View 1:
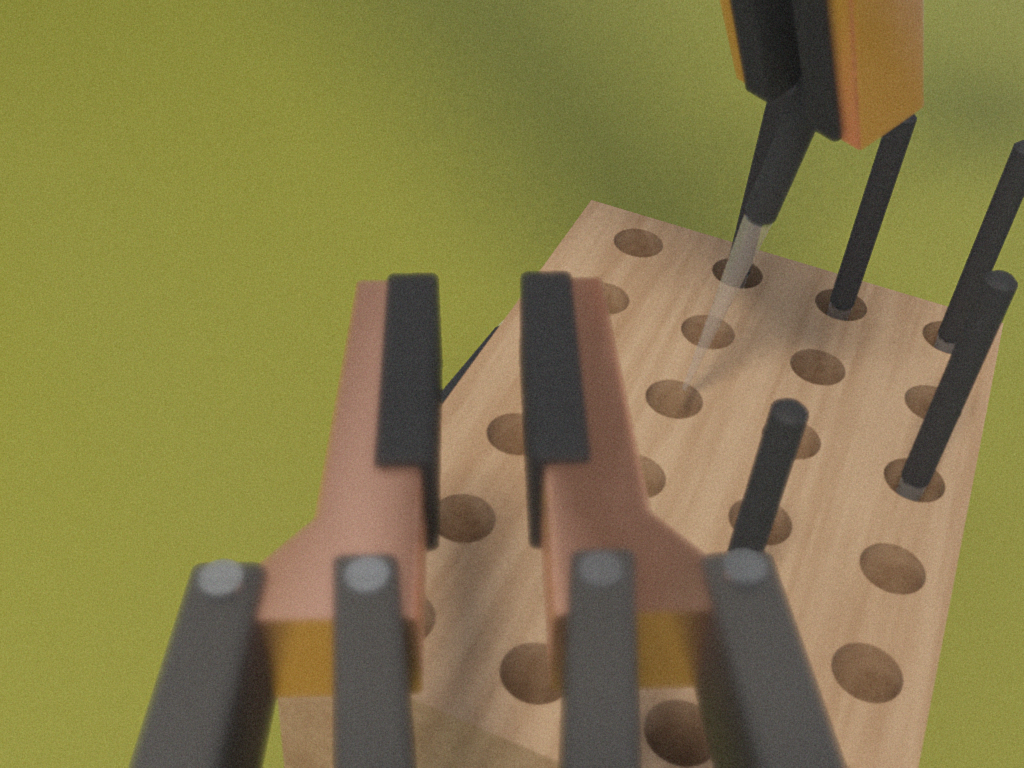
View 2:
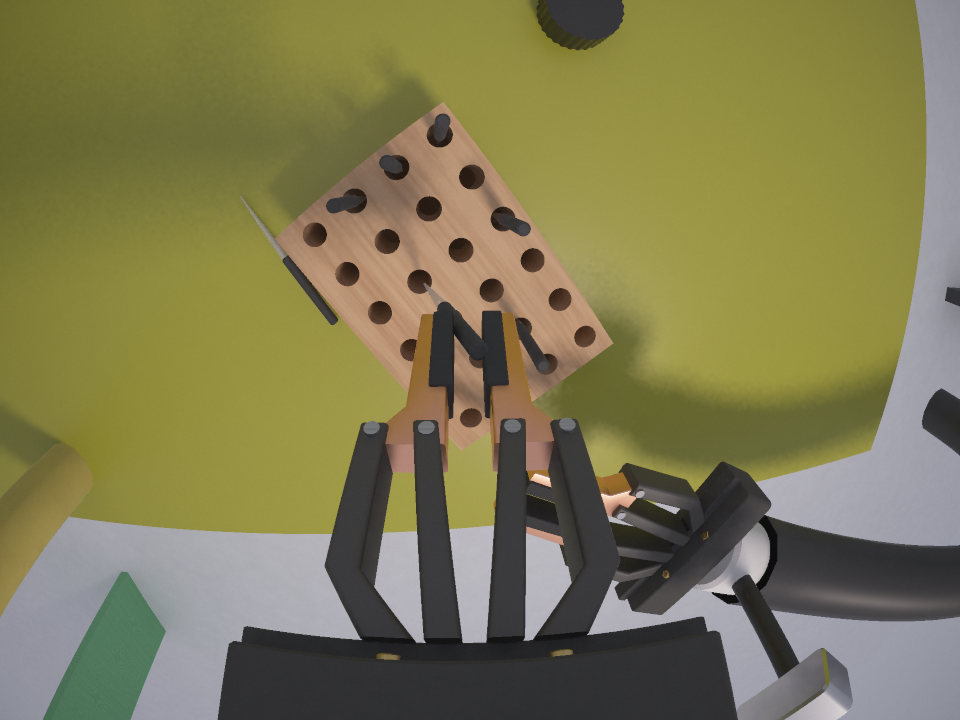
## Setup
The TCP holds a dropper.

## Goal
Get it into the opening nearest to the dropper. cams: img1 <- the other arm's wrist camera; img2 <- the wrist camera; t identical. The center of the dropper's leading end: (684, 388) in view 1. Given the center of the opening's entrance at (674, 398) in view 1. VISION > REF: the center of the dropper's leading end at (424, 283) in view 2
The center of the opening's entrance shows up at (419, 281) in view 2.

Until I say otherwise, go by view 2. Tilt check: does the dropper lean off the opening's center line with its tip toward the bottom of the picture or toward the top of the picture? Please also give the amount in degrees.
1 degree down
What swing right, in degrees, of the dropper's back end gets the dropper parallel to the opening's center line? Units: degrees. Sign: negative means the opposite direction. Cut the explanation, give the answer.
-9
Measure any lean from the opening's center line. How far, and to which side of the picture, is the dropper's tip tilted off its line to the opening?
9° to the left
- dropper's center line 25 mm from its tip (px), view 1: (716, 315)
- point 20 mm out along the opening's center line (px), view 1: (688, 333)
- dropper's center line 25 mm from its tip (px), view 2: (432, 293)
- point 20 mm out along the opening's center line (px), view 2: (418, 289)
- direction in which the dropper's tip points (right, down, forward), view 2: [-0.27, -0.33, 0.90]
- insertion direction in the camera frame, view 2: [-0.11, -0.35, 0.93]
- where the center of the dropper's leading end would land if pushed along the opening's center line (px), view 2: (424, 281)
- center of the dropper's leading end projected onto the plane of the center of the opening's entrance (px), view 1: (680, 406)
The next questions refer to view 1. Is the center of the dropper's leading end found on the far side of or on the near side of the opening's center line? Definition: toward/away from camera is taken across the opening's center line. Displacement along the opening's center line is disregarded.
near side
